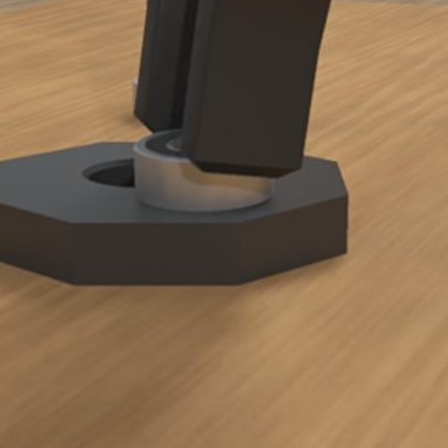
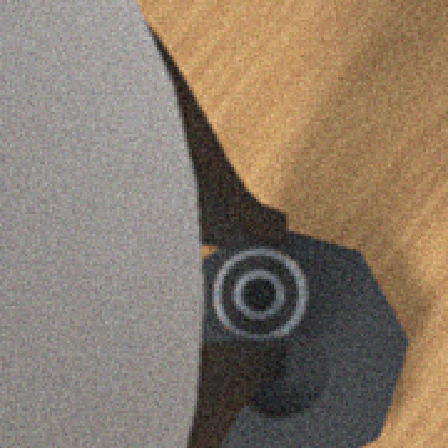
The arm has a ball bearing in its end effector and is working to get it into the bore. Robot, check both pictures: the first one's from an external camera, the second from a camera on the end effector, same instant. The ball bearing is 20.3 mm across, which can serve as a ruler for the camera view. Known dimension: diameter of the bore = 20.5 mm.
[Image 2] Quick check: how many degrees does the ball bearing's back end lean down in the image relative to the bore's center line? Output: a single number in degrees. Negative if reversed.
-2

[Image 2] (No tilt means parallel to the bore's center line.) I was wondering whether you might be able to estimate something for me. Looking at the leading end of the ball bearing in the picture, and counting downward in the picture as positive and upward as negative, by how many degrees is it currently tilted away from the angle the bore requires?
+2°

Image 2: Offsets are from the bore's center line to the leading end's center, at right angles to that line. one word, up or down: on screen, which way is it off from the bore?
up

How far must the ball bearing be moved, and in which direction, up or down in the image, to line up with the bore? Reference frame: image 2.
17.4 mm down

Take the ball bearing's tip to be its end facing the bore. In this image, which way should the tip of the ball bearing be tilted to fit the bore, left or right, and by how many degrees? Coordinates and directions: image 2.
Right, 2 degrees

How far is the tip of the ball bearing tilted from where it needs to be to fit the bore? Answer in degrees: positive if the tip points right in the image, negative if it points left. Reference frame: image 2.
-2°
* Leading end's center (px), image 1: (204, 191)
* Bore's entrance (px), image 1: (152, 172)
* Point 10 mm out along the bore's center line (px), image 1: (151, 108)
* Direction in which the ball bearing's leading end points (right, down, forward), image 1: [0.02, 0.94, 0.34]
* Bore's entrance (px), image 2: (280, 372)
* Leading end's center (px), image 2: (263, 295)
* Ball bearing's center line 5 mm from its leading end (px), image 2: (260, 294)
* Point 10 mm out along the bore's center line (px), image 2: (272, 377)
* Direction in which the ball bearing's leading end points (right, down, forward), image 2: [0.11, 0.03, 0.99]
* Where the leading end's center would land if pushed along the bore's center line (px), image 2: (264, 295)
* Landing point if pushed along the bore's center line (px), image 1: (204, 195)
